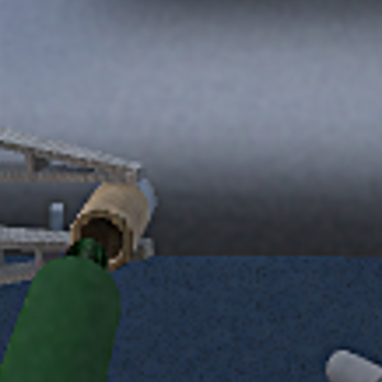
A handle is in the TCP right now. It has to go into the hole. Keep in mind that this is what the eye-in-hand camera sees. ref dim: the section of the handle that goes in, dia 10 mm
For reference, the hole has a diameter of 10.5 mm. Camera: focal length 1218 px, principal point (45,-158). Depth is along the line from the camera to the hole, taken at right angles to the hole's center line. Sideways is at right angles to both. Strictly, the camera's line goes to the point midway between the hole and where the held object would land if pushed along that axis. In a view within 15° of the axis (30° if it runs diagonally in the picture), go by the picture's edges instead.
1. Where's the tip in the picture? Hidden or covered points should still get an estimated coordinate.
(87,257)

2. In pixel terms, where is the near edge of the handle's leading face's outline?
(97,241)

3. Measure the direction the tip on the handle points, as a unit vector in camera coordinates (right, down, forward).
[0.16, -0.10, 0.98]

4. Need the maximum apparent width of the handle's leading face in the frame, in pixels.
42 px

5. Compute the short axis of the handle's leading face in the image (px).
39 px

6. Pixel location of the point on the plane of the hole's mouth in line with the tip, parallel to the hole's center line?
(95,244)

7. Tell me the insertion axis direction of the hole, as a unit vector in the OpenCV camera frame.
[0.25, -0.03, 0.97]

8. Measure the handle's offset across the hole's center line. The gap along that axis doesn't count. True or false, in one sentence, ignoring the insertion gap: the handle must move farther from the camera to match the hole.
False, it must not move farther from the camera.

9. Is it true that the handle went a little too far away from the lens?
Yes

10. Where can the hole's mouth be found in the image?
(101,240)

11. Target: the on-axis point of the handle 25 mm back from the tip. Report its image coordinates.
(72,308)

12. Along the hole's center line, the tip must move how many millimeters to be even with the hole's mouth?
8.7 mm

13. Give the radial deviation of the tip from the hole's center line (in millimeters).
1.9 mm
